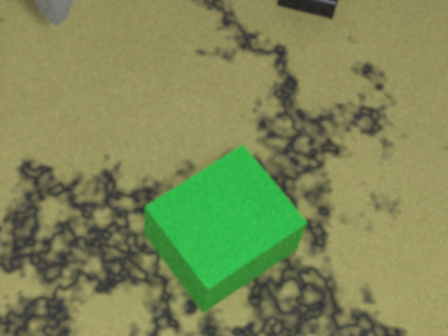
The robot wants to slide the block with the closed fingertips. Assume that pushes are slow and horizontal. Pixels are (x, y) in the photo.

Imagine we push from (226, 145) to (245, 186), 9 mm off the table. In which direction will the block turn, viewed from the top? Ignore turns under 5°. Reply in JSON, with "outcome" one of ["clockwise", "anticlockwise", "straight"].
{"outcome": "clockwise"}

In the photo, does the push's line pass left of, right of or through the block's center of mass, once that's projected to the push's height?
Right of it

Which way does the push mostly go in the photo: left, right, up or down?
down
